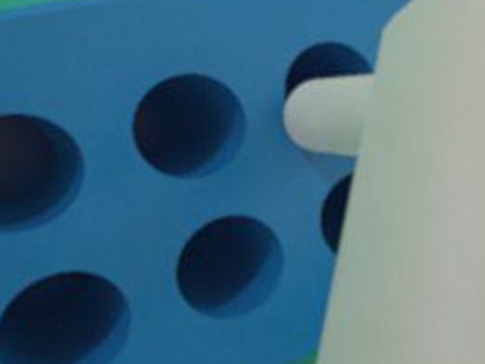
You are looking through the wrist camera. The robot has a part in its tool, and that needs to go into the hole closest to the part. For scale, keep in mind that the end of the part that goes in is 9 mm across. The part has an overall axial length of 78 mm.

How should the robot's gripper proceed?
Shift the part 3 mm up in the image and 3 mm away from the camera. Then guide it straight in.

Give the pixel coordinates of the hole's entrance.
(332, 88)

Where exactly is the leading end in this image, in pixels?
(317, 115)

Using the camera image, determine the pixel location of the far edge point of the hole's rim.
(376, 88)

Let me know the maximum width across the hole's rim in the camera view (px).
95 px

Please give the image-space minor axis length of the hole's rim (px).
92 px

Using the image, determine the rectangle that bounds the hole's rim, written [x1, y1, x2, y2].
[284, 41, 376, 136]

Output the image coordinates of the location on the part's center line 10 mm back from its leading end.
(348, 115)

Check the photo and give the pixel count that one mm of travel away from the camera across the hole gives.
7.4

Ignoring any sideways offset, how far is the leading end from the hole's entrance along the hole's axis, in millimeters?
2 mm

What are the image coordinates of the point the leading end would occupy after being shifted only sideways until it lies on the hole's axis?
(338, 88)

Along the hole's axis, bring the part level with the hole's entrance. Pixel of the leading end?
(311, 115)
